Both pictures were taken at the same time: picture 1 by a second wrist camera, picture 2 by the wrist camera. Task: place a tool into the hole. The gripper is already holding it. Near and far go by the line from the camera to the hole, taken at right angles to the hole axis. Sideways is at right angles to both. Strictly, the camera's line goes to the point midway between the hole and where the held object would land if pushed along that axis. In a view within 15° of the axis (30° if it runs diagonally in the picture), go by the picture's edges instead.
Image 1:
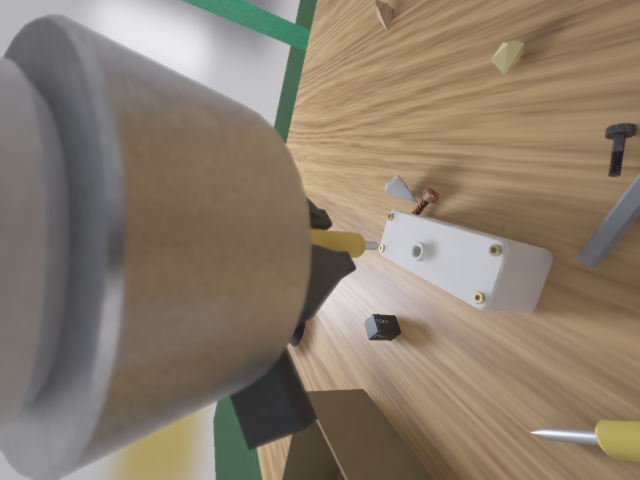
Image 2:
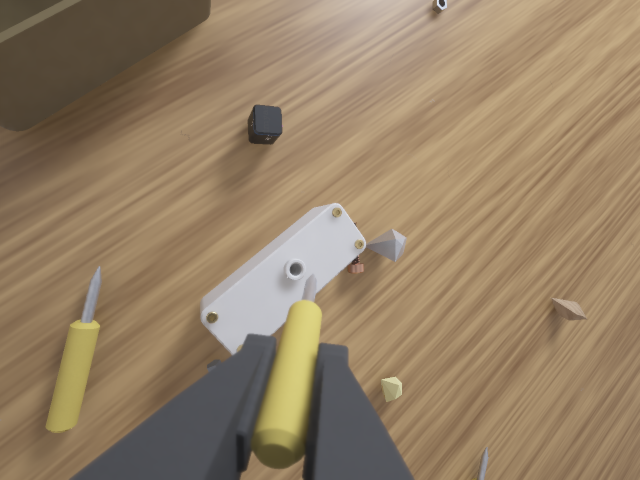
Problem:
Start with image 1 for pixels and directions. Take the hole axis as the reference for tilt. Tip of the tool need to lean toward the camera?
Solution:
Yes
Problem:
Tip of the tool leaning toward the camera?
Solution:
No
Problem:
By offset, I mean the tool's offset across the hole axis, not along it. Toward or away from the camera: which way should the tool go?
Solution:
Toward the camera
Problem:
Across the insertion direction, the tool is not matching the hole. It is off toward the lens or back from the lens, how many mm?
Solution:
Back from the lens, 0.8 mm.
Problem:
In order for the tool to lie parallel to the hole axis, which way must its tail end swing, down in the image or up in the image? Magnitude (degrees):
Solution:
4° up
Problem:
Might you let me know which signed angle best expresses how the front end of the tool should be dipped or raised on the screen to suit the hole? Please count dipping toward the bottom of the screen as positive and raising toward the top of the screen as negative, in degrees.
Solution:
+4°
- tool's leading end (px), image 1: (379, 245)
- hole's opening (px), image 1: (416, 251)
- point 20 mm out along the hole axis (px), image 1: (389, 246)
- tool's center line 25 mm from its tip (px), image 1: (359, 245)
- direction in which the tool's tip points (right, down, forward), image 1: [0.56, 0.02, 0.83]
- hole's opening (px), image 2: (296, 269)
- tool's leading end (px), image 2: (313, 274)
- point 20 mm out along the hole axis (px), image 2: (308, 274)
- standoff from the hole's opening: 26.1 mm
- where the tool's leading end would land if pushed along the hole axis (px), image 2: (296, 268)
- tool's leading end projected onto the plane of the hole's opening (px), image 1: (415, 251)
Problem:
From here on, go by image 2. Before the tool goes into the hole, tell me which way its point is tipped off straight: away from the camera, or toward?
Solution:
Away
